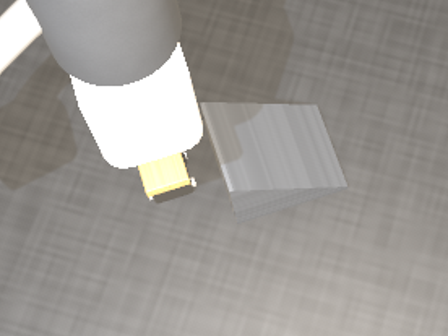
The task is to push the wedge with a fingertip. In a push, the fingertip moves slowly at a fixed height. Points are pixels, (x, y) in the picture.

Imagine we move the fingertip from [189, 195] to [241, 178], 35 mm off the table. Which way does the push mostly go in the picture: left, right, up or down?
right

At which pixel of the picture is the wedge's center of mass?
[260, 157]

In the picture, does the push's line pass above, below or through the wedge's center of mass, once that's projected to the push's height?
Below it

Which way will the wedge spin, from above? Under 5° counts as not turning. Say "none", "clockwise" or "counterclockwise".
counterclockwise
